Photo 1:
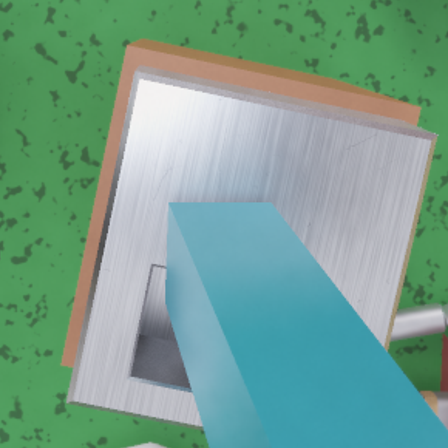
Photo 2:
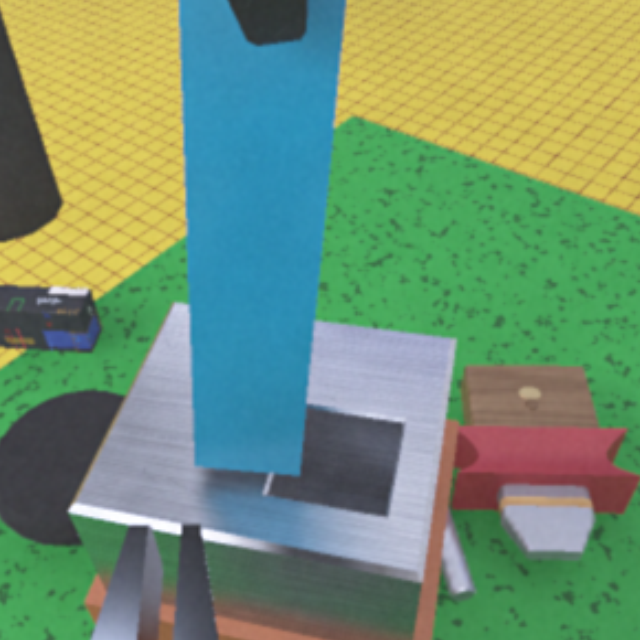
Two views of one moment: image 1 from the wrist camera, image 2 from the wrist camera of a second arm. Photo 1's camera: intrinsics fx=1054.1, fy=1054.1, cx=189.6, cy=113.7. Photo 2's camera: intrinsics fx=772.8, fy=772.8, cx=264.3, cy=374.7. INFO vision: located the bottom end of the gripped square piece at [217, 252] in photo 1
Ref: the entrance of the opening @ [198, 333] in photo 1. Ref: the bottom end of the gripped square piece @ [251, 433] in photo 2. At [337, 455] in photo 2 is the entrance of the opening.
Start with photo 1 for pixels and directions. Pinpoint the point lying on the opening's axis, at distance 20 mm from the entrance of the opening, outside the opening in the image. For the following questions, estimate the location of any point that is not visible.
[201, 374]
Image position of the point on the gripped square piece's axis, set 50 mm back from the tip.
[287, 389]
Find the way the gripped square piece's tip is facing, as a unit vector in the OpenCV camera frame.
[-0.13, -0.19, 0.97]
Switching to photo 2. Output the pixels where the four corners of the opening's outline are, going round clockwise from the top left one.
[294, 403], [403, 420], [385, 514], [266, 492]
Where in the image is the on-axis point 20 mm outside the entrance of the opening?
[336, 371]
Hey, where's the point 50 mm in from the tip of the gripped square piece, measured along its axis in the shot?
[262, 144]
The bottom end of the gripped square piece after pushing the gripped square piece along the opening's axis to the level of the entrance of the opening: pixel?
[252, 440]
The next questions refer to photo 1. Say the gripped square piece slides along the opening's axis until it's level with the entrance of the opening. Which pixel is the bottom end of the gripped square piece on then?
[217, 249]
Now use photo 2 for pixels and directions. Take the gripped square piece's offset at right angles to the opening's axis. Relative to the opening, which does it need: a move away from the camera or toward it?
toward
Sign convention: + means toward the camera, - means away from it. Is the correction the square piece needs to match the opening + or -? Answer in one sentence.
The correction is +.
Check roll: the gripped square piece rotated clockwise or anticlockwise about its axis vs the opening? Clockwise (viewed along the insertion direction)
anticlockwise
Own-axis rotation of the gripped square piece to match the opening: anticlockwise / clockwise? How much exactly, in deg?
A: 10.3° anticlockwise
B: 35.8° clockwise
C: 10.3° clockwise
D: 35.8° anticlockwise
C
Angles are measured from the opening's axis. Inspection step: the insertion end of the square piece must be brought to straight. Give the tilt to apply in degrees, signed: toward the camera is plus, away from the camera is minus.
-6.1°
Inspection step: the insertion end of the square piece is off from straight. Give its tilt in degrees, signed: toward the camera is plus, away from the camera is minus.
6.1°
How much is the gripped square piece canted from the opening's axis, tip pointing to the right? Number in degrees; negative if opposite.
-6.5
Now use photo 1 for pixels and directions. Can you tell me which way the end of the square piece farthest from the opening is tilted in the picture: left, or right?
Right
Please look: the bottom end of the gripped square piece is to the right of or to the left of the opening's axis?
right
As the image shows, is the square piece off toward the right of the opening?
Yes
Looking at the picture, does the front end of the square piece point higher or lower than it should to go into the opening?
higher
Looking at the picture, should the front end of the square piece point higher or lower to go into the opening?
lower
